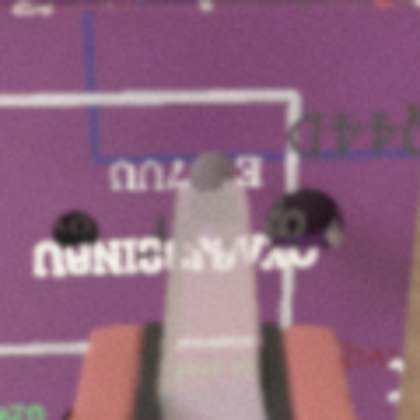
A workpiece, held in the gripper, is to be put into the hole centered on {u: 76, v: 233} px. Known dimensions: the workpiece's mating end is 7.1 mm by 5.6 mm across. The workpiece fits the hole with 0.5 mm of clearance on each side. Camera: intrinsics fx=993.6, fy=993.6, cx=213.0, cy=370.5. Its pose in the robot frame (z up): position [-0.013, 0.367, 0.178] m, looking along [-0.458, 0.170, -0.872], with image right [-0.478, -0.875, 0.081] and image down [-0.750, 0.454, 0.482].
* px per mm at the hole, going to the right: 6.0
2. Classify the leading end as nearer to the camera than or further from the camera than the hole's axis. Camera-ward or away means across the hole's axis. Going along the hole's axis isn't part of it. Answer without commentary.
nearer
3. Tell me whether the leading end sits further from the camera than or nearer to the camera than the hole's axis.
nearer
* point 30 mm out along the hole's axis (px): (67, 309)
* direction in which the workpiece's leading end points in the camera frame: [0.00, -0.50, 0.86]
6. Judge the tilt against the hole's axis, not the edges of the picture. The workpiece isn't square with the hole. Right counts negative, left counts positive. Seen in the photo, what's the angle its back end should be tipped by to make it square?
-4.6°
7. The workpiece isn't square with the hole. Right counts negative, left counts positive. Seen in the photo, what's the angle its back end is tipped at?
4.6°
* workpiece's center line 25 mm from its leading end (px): (213, 236)
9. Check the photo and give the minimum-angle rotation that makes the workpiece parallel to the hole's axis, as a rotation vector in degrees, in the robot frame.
[5, -1, 0]
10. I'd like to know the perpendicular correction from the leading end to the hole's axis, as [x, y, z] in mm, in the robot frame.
[-0.9, 25.9, 0.0]
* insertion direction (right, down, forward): [-0.08, -0.48, 0.87]
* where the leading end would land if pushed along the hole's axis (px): (208, 153)
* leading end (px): (213, 173)
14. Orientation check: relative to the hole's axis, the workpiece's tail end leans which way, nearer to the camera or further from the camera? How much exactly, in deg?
1.2° further
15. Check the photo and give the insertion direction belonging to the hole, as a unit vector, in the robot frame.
[0.00, 0.00, -1.00]
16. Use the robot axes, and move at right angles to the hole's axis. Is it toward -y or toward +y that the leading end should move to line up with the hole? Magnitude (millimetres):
25.9 mm +y
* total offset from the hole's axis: 25.9 mm
